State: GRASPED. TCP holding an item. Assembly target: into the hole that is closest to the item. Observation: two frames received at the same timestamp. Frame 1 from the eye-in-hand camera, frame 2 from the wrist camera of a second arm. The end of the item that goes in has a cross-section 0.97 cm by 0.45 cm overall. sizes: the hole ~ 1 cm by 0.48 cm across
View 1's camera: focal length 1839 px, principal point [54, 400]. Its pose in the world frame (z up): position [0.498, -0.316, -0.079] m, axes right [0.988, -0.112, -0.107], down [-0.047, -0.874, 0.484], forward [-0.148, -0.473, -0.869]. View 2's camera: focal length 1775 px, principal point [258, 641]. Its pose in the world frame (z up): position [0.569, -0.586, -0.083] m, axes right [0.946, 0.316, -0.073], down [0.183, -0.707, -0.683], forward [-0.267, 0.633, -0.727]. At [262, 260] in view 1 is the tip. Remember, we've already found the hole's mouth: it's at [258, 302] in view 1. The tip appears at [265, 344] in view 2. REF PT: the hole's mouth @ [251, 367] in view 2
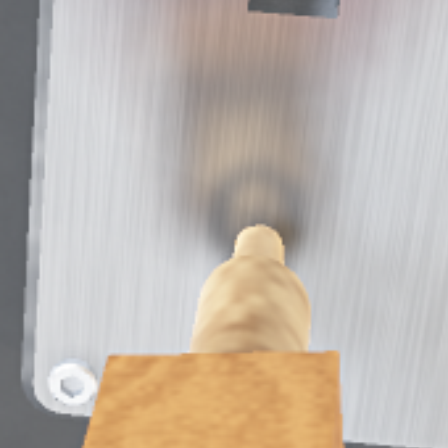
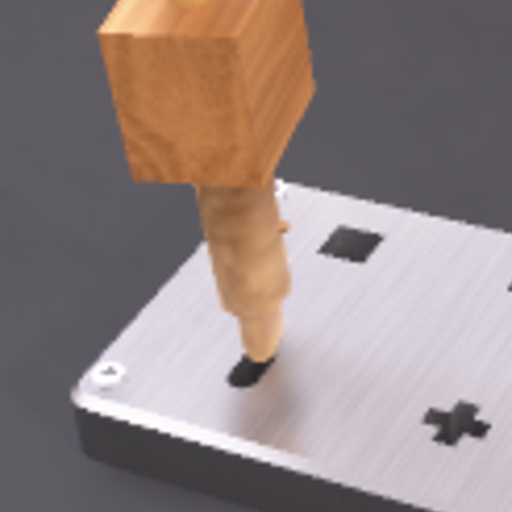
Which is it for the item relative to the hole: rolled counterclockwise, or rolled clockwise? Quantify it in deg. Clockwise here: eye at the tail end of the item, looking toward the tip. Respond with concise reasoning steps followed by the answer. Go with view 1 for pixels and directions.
Across its tip, its midline runs from [243, 261] to [280, 260]
Matched to the hole, that would run from [243, 258] to [280, 263]
So it's rolled about 9° counterclockwise
So: 9° counterclockwise
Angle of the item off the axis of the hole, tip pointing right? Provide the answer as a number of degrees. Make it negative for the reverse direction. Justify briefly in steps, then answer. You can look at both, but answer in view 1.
Tip at [262, 260]
30 mm back along its center line: [237, 431]
If it were straight, that would be at [259, 412]
The difference has a component of 21.3 px left
At about 12.14 px/mm, that's 21.3 / 12.14 = 1.8 mm
Its tail end leans asin(1.8 / 30) = 3° that way, so its tip points right
So: 3
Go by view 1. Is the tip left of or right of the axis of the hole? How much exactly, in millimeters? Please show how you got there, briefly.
Tip at [262, 260], hole at [258, 302]
Gap along the axis ≈ 0.6 mm
Pushed straight in, it lands at [262, 258]
Its miss has a component of 3.0 px right
Scale that way ≈ 10.31 px/mm
Offset = 3.0 / 10.31 = 0.3 mm
So: 0.3 mm right
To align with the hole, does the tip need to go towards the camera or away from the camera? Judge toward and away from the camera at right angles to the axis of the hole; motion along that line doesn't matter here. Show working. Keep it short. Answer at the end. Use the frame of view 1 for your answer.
View 1: tip at [262, 260], hole at [258, 302]
View 2: tip at [265, 344], hole at [251, 367]
Let g be the gap along the axis, d the offset away from view 1's camera, and s the offset to the right in view 1
s ≈ 0.3 mm
In view 1 it looks -4.0 mm out along the axis: 0.44 g + 0.9 d = -4.0
In view 2 it looks 3.0 mm out along the axis: 0.79 g - 0.55 d - 0.27 s = 3.0
Solving: g = 0.6 mm, d = -4.7 mm
So: Away
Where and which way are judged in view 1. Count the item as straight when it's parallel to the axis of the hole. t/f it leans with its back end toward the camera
false
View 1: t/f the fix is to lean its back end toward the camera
true
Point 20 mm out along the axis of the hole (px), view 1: [255, 400]
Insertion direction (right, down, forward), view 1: [0.11, -0.48, 0.87]
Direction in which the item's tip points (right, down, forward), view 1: [0.16, -0.54, 0.83]
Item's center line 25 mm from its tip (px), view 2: [238, 202]
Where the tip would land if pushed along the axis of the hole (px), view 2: [265, 348]
